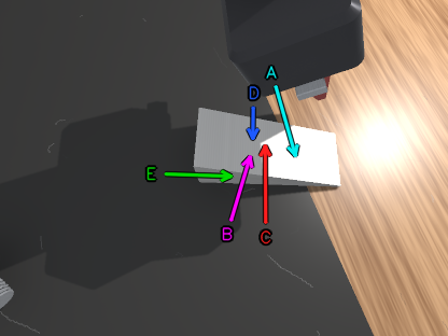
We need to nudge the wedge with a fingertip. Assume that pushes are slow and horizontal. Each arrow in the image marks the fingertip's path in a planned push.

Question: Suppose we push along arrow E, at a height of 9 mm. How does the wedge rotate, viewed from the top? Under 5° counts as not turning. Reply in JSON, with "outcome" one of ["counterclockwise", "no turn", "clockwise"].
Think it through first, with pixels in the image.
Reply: The push goes from [166, 174] to [230, 176].
In the image, it goes mostly right.
The center of mass is at [250, 151].
The push's line passes below the center of mass.
Pushing right, below the center of mass, turns it counterclockwise.
Answer: {"outcome": "counterclockwise"}
